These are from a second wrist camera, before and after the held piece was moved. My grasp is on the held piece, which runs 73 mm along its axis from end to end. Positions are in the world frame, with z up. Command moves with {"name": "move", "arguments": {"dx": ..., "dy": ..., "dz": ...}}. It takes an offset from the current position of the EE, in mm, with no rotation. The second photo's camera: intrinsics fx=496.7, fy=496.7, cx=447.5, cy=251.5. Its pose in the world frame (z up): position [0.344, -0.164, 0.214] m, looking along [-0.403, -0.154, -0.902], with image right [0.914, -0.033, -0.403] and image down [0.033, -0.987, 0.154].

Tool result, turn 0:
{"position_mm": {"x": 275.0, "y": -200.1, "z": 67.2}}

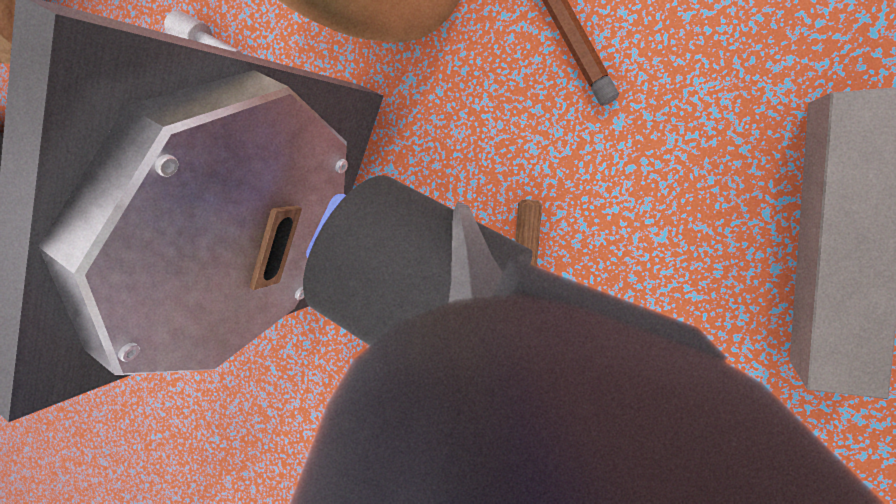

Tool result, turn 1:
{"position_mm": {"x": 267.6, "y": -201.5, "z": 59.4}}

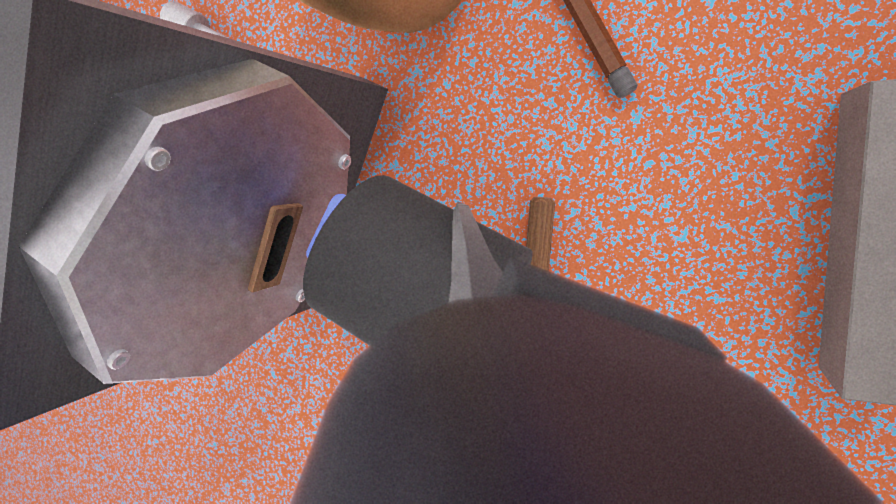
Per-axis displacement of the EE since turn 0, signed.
{"x": -7.4, "y": -1.4, "z": -7.8}
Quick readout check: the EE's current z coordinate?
59.4
